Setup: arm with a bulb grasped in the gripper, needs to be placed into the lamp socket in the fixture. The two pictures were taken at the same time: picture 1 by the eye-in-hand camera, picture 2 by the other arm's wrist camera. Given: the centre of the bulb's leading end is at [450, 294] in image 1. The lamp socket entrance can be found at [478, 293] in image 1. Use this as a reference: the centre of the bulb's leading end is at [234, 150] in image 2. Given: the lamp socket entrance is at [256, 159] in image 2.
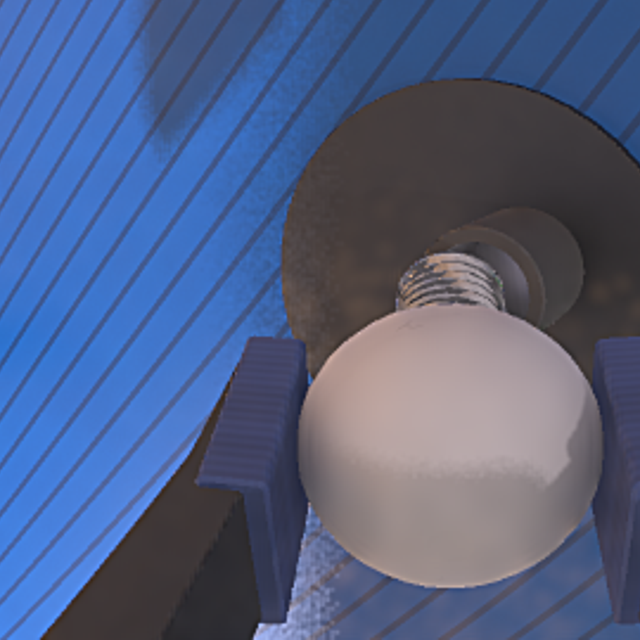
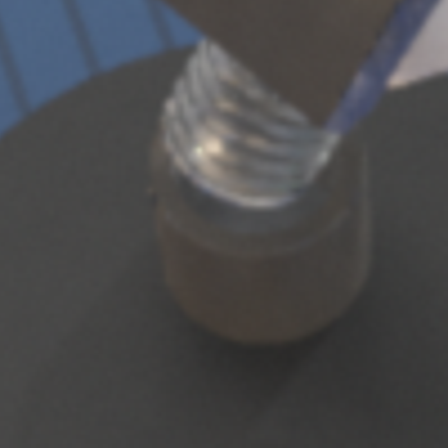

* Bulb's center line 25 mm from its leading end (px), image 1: [450, 384]
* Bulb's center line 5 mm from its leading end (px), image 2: [254, 117]
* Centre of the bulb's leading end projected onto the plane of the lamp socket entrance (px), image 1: [463, 287]
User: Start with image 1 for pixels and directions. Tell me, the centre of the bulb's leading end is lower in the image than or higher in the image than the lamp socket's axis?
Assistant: Higher
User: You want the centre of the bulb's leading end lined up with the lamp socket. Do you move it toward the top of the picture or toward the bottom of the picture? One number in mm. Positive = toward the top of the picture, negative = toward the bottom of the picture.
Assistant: -0.8
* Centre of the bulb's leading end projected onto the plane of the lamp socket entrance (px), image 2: [237, 174]
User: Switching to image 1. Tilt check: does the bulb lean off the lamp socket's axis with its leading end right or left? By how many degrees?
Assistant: 25 degrees left
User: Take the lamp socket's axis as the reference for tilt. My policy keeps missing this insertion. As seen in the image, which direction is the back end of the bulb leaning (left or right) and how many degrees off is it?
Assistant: Right, 25 degrees
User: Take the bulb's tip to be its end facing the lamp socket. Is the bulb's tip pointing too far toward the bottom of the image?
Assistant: No
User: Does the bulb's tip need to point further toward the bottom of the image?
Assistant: Yes
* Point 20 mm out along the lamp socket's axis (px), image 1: [419, 326]
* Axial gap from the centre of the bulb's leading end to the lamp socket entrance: 4.8 mm
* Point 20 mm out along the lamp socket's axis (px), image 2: [246, 54]
